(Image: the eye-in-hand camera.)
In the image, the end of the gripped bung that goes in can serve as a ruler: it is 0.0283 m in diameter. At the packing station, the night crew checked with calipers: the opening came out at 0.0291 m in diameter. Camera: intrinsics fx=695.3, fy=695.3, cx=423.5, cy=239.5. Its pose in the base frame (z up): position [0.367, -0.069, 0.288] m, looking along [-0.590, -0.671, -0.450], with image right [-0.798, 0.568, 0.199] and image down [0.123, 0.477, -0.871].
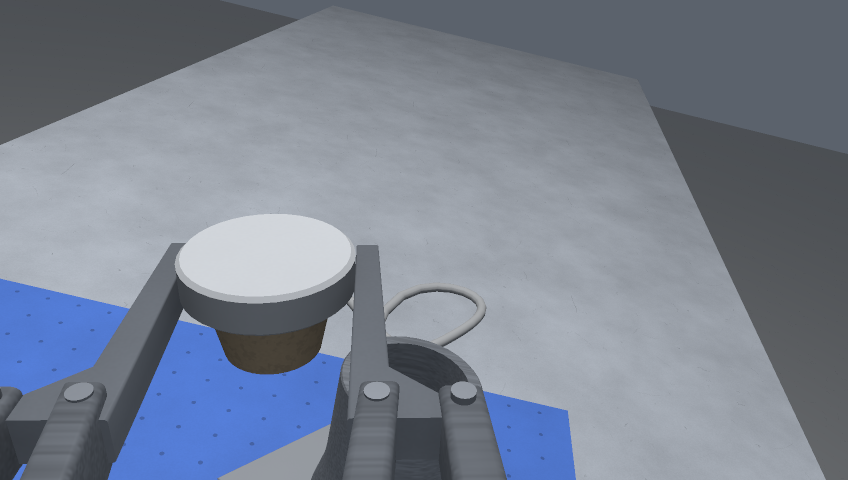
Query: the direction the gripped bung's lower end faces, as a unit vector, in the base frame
[-0.14, 0.08, -0.99]
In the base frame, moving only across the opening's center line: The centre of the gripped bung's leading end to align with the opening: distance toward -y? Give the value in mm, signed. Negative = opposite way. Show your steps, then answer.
Move to the right ≈ 35.0 mm, along [-0.81, 0.59, 0.00]
Move further from the camera ≈ 0.3 mm, along [-0.59, -0.81, 0.00]
y: 35.0 × 0.59 + 0.3 × -0.81 = 20.4 mm
So: -20.4
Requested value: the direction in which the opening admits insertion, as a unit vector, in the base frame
[0.00, 0.00, -1.00]
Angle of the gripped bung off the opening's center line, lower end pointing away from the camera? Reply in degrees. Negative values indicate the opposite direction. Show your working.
Lower end at (273, 344)
20 mm back along its center line: (268, 273)
If it were straight, that would be at (282, 273)
The difference has a component of 0.9 px nearer to the camera
At about 2.36 px/mm, that's 0.9 / 2.36 = 0.4 mm
Its upper end leans asin(0.4 / 20) = 1° that way, so its lower end points further from the camera
So: 1
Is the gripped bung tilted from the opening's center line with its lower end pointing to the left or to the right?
right
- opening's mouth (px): (412, 379)
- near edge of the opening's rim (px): (411, 419)
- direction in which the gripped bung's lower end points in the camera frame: [-0.05, 0.88, 0.47]
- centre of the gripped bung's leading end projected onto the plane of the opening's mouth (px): (272, 355)
